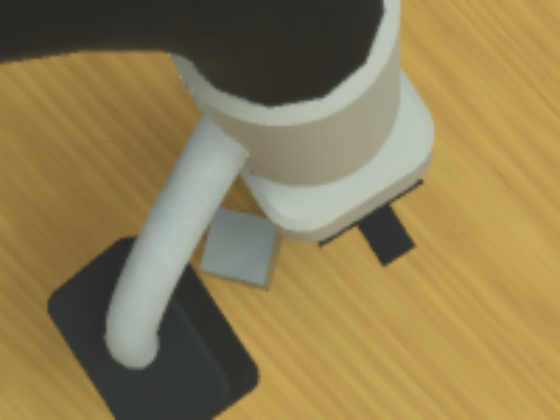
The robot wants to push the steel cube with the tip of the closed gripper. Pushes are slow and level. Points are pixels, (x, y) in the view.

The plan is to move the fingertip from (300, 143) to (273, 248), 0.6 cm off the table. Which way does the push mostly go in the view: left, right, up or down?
down

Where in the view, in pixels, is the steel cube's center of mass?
(243, 249)

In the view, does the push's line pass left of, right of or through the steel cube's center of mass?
Right of it

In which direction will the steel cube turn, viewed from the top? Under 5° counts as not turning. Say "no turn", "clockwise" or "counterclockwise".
clockwise
